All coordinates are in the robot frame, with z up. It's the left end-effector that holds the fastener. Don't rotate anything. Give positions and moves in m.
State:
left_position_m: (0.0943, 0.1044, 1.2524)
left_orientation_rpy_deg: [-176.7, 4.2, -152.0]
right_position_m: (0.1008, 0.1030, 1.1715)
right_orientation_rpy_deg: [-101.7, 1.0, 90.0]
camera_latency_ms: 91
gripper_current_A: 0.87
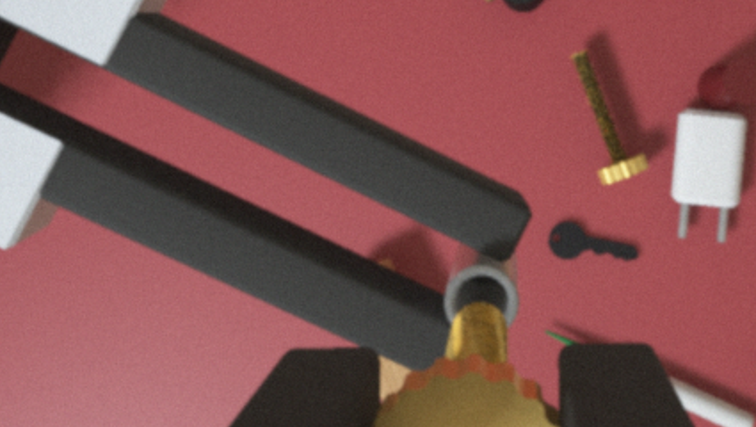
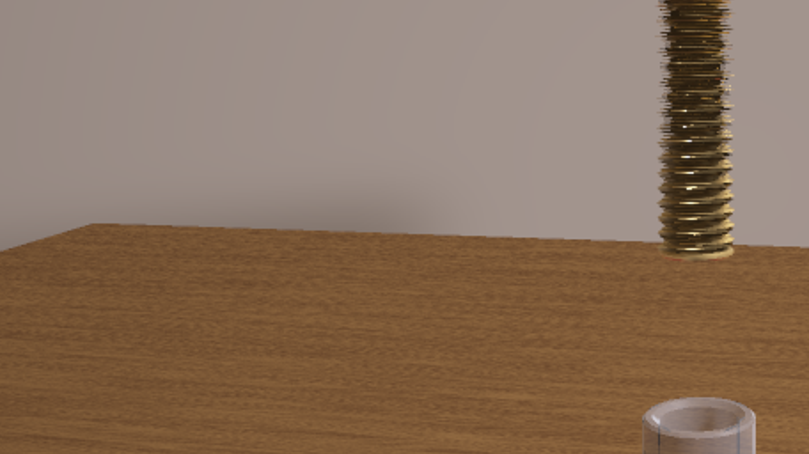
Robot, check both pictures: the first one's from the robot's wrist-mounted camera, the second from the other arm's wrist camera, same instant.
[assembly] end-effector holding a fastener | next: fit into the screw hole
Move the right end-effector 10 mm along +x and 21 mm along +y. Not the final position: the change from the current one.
(0.0100, 0.0210, 0.0000)
